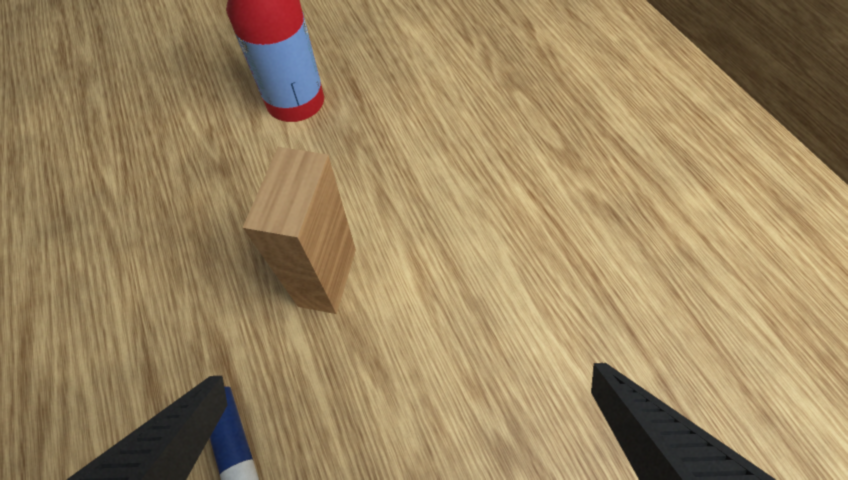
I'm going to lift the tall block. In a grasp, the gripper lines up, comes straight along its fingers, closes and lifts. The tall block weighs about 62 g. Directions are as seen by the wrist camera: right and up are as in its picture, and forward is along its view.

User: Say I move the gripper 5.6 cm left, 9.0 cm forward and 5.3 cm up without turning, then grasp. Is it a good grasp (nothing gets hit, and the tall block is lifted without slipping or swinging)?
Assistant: Yes

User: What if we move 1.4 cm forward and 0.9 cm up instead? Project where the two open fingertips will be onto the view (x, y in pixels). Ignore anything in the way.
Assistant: [242, 350] and [577, 339]

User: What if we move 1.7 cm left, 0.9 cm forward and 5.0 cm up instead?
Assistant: [184, 224] and [529, 213]

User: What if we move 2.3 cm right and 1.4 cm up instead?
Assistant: [302, 344] and [668, 332]

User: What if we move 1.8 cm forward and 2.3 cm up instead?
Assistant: [247, 303] and [573, 293]

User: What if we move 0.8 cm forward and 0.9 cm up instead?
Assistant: [236, 352] and [582, 341]

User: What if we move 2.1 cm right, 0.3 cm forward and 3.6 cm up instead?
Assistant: [299, 266] and [656, 255]

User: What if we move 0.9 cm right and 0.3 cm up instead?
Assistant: [255, 381] and [621, 368]

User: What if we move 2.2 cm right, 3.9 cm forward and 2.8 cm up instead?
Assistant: [326, 282] and [612, 274]
